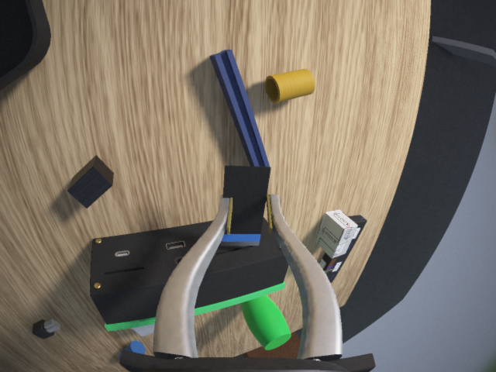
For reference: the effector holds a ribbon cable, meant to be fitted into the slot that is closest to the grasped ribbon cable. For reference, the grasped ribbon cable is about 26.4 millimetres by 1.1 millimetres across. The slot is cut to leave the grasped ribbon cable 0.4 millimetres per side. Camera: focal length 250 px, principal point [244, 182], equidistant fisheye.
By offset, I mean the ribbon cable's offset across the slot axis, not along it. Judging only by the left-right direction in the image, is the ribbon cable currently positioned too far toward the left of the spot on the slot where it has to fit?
No

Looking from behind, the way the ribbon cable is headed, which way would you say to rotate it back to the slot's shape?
Counterclockwise.

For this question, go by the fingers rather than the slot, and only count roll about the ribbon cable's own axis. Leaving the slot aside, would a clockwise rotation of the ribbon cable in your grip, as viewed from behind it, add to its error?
No

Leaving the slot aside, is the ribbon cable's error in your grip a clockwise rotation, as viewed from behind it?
No
